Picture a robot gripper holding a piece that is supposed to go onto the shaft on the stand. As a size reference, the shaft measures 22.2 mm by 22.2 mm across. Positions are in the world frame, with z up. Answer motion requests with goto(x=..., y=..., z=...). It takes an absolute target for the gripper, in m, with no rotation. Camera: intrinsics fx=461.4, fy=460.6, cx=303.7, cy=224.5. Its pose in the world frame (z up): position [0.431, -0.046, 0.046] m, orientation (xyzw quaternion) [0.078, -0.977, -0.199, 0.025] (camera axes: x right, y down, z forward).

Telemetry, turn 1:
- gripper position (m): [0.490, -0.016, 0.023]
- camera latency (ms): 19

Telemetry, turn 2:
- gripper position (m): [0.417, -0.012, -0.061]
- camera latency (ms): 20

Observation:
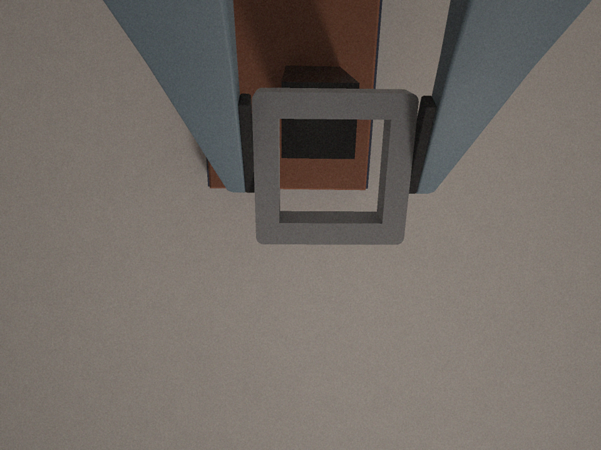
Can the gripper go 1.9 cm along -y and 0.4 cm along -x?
goto(x=0.413, y=-0.031, z=-0.061)

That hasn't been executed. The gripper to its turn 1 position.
goto(x=0.490, y=-0.016, z=0.023)

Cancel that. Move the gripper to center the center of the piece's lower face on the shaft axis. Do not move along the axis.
goto(x=0.419, y=-0.017, z=-0.061)
